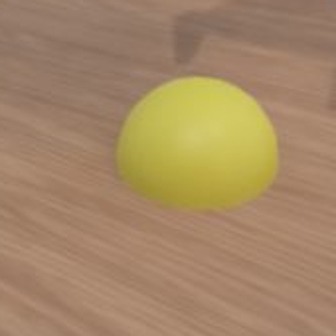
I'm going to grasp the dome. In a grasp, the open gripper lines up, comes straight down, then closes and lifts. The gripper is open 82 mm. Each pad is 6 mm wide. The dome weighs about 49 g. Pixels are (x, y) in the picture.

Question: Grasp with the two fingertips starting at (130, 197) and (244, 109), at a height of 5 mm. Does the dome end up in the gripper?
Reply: Yes.
